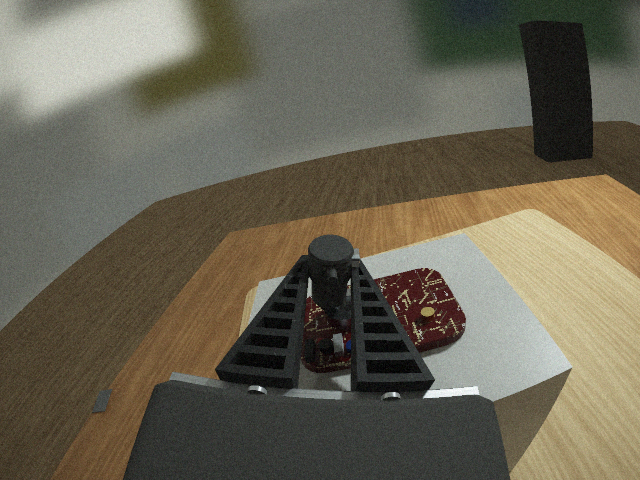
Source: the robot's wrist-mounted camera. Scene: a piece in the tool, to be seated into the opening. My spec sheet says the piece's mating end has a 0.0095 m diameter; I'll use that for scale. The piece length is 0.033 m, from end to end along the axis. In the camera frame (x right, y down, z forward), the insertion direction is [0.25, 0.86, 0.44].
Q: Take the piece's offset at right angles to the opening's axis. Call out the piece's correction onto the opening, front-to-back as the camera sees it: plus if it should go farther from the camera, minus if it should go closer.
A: -1.7 mm

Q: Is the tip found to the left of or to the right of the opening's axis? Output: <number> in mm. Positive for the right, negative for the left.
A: -8.1

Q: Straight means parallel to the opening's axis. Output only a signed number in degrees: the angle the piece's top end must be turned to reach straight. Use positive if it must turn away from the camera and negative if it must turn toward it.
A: 12

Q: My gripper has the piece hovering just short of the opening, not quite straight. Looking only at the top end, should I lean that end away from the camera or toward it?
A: Away from the camera.

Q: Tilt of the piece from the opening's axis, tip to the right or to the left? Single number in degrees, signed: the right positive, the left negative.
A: -14

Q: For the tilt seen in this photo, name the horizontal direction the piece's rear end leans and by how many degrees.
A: Right, 14°
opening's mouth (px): (347, 303)
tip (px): (328, 303)
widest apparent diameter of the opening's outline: 23 px
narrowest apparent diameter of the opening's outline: 14 px
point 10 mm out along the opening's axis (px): (342, 285)
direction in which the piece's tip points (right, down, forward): [-0.01, 0.80, 0.60]
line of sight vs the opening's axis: 51 degrees
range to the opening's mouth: 14.1 cm
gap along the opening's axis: 1.5 mm
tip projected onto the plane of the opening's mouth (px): (329, 306)
